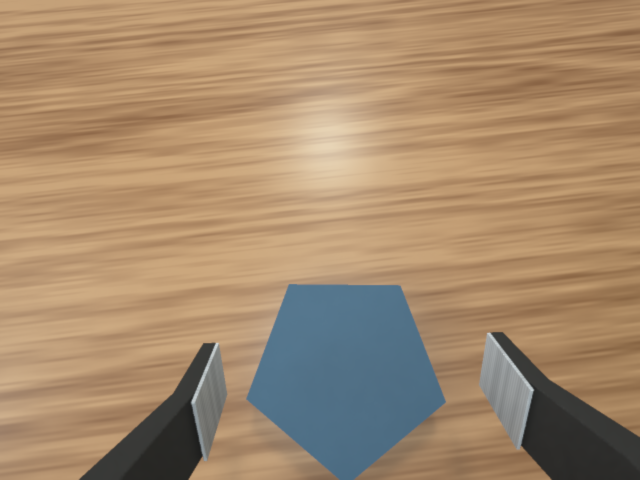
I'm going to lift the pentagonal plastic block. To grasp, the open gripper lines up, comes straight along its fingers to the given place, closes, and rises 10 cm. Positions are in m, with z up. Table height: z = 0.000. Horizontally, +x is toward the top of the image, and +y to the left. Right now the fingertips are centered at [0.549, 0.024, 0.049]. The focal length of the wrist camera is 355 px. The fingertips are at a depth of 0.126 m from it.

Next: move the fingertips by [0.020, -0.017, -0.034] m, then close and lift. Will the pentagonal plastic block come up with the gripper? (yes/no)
no

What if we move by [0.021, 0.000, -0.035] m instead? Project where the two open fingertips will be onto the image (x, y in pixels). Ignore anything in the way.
[247, 319] and [444, 311]

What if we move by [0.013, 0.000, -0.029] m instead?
[243, 336] and [450, 329]

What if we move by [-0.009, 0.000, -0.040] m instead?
[245, 387] and [448, 380]
